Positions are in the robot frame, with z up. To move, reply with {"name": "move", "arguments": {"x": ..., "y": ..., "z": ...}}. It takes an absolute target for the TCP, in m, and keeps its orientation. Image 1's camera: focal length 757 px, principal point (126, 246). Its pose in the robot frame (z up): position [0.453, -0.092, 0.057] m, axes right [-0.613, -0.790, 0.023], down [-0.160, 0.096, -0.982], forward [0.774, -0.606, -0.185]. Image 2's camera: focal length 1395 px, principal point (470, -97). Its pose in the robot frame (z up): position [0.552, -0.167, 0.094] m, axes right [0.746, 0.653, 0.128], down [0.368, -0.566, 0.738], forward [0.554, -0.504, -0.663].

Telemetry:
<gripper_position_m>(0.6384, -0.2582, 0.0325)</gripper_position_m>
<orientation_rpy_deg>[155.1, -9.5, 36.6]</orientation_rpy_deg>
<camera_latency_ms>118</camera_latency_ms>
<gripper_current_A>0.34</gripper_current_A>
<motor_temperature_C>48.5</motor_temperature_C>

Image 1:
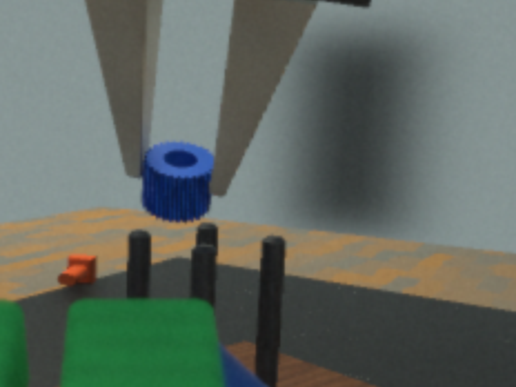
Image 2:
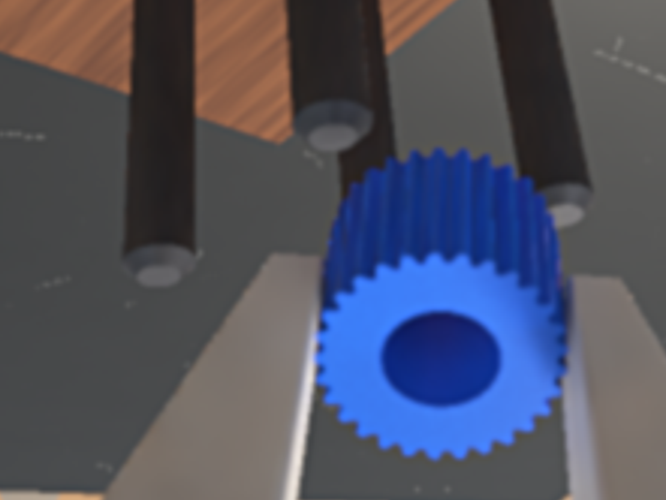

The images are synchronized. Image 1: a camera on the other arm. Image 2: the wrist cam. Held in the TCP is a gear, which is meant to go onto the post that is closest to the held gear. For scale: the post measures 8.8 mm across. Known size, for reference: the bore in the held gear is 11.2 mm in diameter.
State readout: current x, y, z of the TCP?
(0.6384, -0.2582, 0.0325)
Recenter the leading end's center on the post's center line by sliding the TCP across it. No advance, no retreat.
{"name": "move", "arguments": {"x": 0.6298, "y": -0.2643, "z": 0.0325}}
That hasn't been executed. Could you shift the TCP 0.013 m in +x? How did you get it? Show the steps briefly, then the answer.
Now at (0.6384, -0.2582, 0.0325)
Move by (0.0130, 0.0000, 0.0000)
x: 0.6384 + 0.0130 = 0.6514
y: -0.2582 + 0.0000 = -0.2582
z: 0.0325 + 0.0000 = 0.0325
Answer: {"name": "move", "arguments": {"x": 0.6514, "y": -0.2582, "z": 0.0325}}
